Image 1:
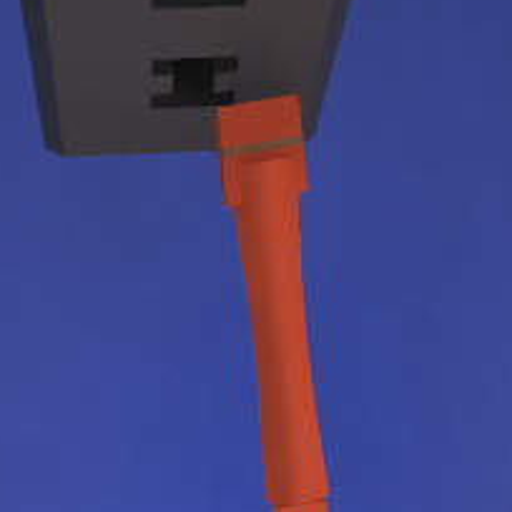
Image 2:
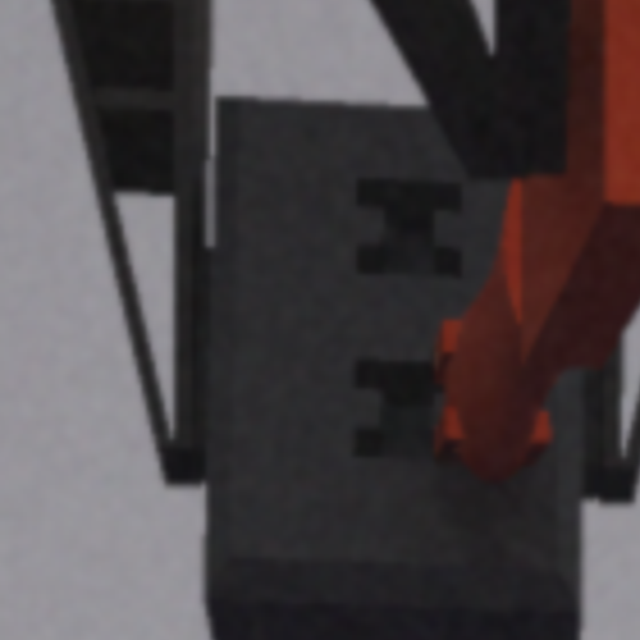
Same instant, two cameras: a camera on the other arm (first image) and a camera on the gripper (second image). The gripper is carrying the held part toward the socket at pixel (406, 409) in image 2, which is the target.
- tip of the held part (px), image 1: (254, 106)
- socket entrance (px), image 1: (193, 83)
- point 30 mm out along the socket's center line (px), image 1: (207, 386)
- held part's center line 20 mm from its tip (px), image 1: (277, 317)
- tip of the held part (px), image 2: (483, 410)
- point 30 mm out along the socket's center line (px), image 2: (397, 111)
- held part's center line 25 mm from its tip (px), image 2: (528, 315)
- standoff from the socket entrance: 1.9 mm
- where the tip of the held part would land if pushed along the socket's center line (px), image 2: (482, 426)
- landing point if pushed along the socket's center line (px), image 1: (253, 87)
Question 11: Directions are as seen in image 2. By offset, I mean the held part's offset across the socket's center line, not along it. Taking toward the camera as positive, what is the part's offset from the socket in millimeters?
1.2 mm
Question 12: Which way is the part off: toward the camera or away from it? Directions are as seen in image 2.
Toward the camera, 1.2 mm.
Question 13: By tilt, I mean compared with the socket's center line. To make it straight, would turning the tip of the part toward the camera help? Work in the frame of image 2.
Yes
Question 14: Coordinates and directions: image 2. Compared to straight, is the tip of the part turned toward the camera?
No
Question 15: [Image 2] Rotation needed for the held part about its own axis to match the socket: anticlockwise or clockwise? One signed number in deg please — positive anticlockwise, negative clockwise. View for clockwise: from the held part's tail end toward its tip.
-3
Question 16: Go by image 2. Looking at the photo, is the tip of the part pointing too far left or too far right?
It's pointing too far left.
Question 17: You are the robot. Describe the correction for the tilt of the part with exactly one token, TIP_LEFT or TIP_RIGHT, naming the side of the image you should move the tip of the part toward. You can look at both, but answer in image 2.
TIP_RIGHT
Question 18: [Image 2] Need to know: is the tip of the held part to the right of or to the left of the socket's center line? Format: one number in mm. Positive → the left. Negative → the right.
-6.1
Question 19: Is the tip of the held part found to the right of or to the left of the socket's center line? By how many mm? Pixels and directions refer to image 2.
6.1 mm right
